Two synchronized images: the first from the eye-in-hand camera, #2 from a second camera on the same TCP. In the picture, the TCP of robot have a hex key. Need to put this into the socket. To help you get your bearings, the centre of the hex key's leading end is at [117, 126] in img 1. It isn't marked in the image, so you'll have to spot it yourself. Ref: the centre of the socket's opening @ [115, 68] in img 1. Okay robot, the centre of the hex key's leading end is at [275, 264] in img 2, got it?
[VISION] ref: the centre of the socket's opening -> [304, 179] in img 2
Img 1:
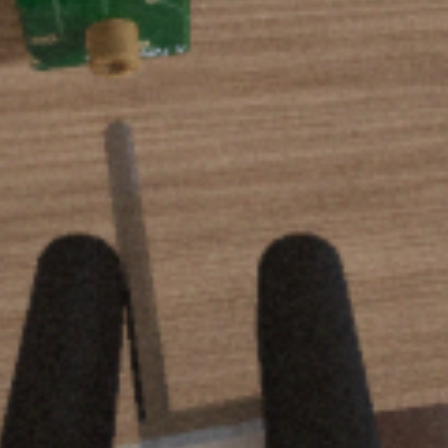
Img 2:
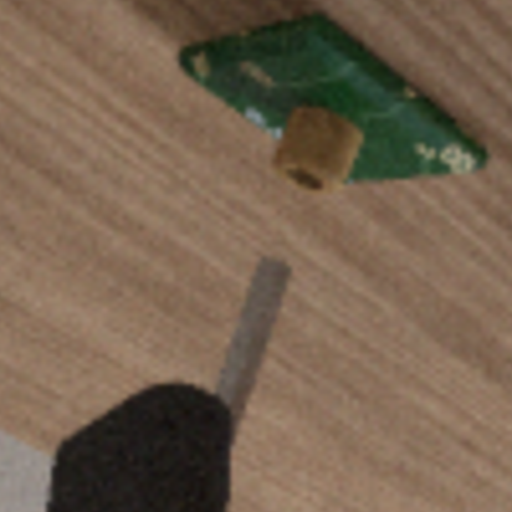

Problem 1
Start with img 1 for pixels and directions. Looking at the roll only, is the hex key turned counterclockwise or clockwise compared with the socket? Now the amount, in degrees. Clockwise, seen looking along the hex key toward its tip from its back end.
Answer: Unclear from this view: somewhere between 21° clockwise and 27° counterclockwise. A closer look or another angle would help.

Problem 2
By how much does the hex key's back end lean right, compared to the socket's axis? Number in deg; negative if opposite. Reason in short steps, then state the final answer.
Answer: Tip at [117, 126]
30 mm back along its center line: [154, 415]
If it were straight, that would be at [144, 422]
The difference has a component of 10.1 px right
At about 10.5 px/mm, that's 10.1 / 10.5 = 1.0 mm
Its back end leans asin(1.0 / 30) = 2° that way, so its tip points left
So: +2

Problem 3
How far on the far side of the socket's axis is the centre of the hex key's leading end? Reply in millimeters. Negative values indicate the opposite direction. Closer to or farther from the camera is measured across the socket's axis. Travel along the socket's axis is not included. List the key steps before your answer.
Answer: Img 1: tip at [117, 126], socket at [115, 68]
Img 2: tip at [275, 264], socket at [304, 179]
Let g be the gap along the axis, d the offset away from img 1's camera, and s the offset to the right in img 1
s ≈ -0.4 mm
In img 1 it looks 6.5 mm out along the axis: 0.9 g + 0.44 d = 6.5
In img 2 it looks 0.5 mm across the axis (right is positive): -0.56 d + 0.83 s = 0.5
Solving: g = 7.9 mm, d = -1.5 mm
So: -1.5

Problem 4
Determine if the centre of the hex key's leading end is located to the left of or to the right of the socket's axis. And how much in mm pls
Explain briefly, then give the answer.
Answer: Tip at [117, 126], socket at [115, 68]
Gap along the axis ≈ 8.0 mm
Pushed straight in, it lands at [111, 62]
Its miss has a component of 3.4 px left
Scale that way ≈ 8.41 px/mm
Offset = 3.4 / 8.41 = 0.4 mm
So: Left, 0.4 mm
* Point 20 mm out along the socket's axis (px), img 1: [131, 237]
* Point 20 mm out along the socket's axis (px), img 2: [213, 398]
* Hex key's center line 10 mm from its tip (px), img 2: [237, 377]
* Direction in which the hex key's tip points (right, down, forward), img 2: [0.33, -0.94, 0.09]
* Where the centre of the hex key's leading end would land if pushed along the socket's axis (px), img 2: [312, 175]
